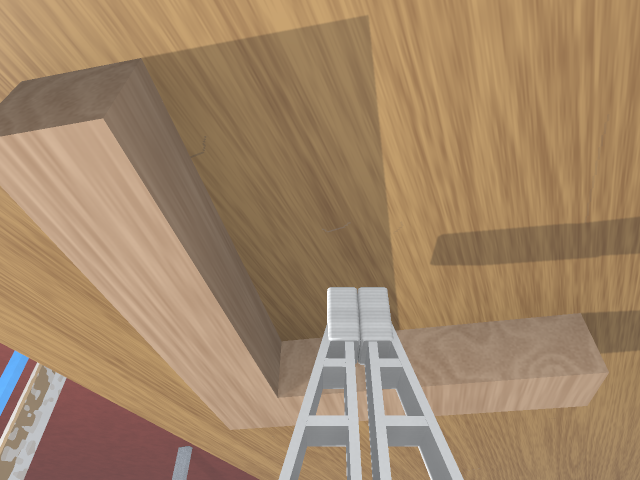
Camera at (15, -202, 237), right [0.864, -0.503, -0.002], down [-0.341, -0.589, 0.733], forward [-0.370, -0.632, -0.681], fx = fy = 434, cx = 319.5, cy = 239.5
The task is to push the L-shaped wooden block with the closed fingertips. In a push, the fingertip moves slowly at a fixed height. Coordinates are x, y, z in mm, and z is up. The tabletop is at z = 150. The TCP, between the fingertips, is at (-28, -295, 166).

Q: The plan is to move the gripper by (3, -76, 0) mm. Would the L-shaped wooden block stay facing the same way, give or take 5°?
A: No

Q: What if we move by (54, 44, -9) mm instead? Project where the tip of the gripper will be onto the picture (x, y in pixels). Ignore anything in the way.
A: (507, 59)

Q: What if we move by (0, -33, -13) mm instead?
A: (396, 316)

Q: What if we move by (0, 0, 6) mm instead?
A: (357, 319)

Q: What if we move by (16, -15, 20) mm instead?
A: (442, 376)
